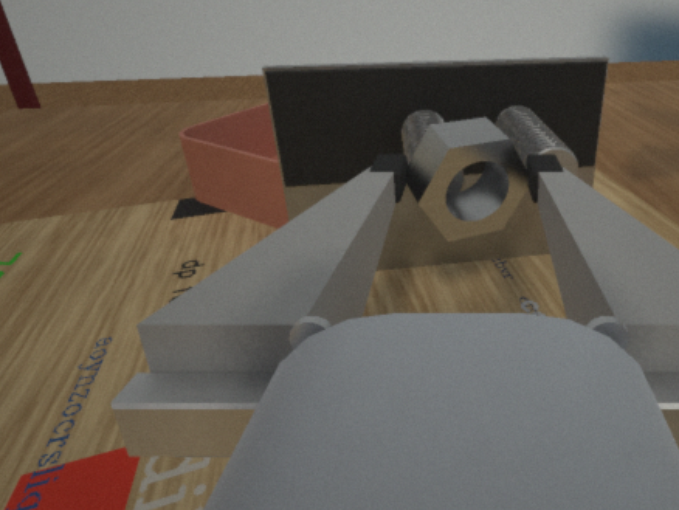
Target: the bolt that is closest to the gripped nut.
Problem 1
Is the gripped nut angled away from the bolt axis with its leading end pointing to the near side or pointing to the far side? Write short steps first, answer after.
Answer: Leading end at [457, 166]
10 mm back along its center line: [469, 180]
If it were straight, that would be at [461, 178]
The difference has a component of 4.2 px to the far side
At about 2.9 px/mm, that's 4.2 / 2.9 = 1.4 mm
Its back end leans asin(1.4 / 10) = 8° that way, so its leading end points to the near side
Answer: near side

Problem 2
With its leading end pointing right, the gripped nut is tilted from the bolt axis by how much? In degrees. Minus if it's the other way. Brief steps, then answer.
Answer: Leading end at [457, 166]
10 mm back along its center line: [469, 180]
If it were straight, that would be at [461, 178]
The difference has a component of 6.3 px right
At about 3.25 px/mm, that's 6.3 / 3.25 = 1.9 mm
Its back end leans asin(1.9 / 10) = 11° that way, so its leading end points left
Answer: -11

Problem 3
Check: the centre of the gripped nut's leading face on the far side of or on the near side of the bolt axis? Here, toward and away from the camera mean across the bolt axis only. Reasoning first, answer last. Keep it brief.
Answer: Leading end at [457, 166], bolt at [436, 181]
Gap along the axis ≈ 5.3 mm
Pushed straight on, it lands at [454, 159]
Its miss has a component of 15.3 px to the near side
Scale that way ≈ 2.68 px/mm
Offset = 15.3 / 2.68 = 5.7 mm
Answer: near side

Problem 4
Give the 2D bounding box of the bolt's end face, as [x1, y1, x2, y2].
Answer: [410, 156, 463, 204]

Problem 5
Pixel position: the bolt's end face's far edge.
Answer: [444, 203]
